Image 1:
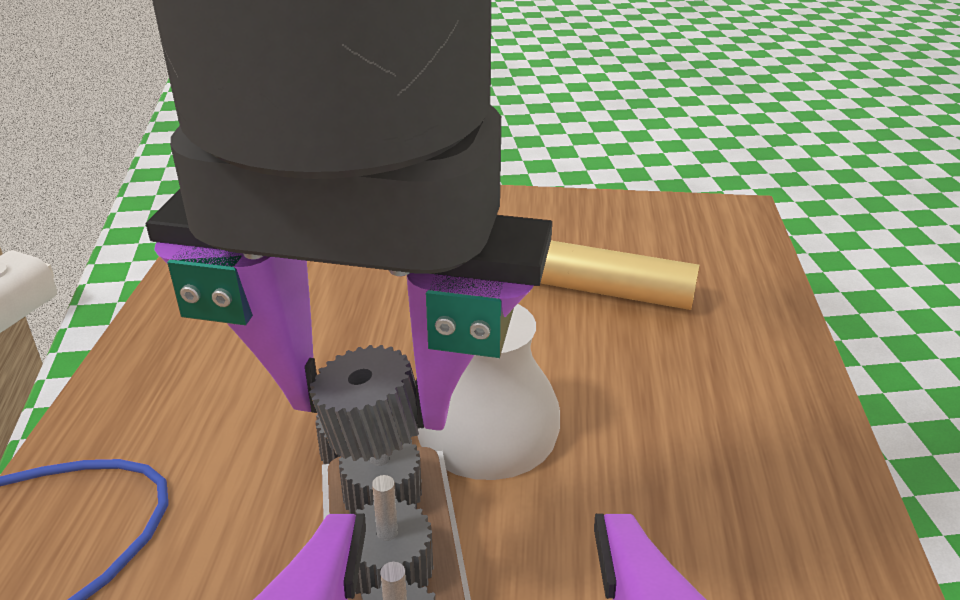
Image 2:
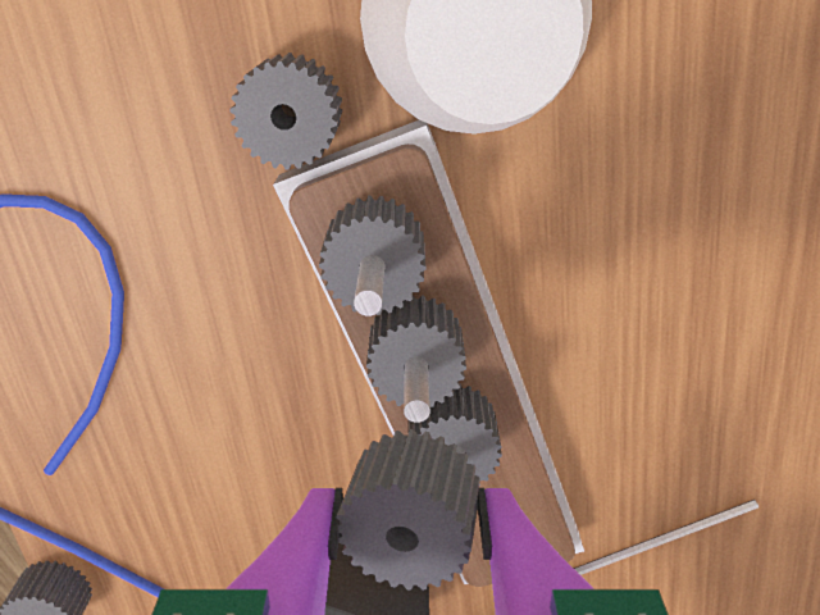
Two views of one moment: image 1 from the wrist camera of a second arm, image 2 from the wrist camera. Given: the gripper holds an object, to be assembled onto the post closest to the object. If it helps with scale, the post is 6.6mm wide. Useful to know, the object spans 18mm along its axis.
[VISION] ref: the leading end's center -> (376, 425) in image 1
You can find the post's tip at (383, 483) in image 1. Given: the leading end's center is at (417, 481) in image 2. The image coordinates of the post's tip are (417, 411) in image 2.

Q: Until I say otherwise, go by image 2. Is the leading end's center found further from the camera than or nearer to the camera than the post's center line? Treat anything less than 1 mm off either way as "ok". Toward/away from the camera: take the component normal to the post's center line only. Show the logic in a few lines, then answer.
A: Image 2: leading end at (417, 481), post at (417, 411)
Image 1: leading end at (376, 425), post at (383, 483)
Let g be the gap along the axis, d the offset away from image 2's camera, and s the offset to the right in image 2
s ≈ 0.0 mm
In image 2 it looks 15.5 mm out along the axis: 0.56 g + 0.83 d = 15.5
In image 1 it looks 16.1 mm out along the axis: 0.69 g - 0.68 d - 0.24 s = 16.1
Solving: g = 25.1 mm, d = 1.8 mm
So: Further
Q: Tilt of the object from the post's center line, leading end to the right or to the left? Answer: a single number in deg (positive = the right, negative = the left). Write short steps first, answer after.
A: Leading end at (417, 481)
10 mm back along its center line: (409, 512)
If it were straight, that would be at (418, 511)
The difference has a component of 8.9 px to the left
At about 4.73 px/mm, that's 8.9 / 4.73 = 1.9 mm
Its rear end leans asin(1.9 / 10) = 11° that way, so its leading end points to the right
So: 11
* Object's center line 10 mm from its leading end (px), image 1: (367, 398)
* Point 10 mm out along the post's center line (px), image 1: (381, 459)
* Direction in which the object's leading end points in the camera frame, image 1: [0.18, 0.82, 0.55]
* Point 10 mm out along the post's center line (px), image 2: (417, 434)
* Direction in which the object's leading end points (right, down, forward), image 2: [0.19, -0.44, 0.88]
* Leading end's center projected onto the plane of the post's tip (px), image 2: (416, 417)
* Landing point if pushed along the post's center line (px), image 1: (381, 487)
